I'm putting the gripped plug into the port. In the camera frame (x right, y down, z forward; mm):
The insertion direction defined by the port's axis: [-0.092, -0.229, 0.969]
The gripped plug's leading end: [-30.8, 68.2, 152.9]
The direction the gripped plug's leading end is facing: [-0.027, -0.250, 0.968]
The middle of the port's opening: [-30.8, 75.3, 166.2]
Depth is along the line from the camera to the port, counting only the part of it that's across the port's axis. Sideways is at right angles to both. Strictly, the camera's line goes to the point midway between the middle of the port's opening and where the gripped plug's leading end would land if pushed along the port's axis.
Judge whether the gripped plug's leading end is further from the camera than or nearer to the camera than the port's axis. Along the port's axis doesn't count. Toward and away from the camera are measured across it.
nearer

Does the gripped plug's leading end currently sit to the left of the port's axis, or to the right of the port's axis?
left

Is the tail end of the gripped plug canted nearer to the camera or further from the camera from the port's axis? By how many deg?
further, 1.8 degrees

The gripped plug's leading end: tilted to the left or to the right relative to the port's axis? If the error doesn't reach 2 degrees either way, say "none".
right
